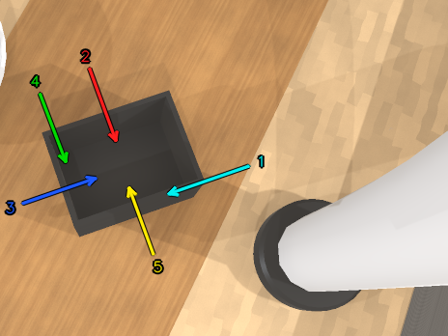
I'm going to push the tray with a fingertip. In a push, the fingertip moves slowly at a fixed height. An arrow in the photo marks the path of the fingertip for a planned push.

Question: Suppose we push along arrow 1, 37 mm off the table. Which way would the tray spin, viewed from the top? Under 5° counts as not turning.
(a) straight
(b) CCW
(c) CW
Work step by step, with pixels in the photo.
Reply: The push goes from [248, 166] to [169, 193].
In the photo, it goes mostly left.
The center of mass is at [122, 168].
The push's line passes below the center of mass.
Pushing left, below the center of mass, turns it clockwise.
Answer: c
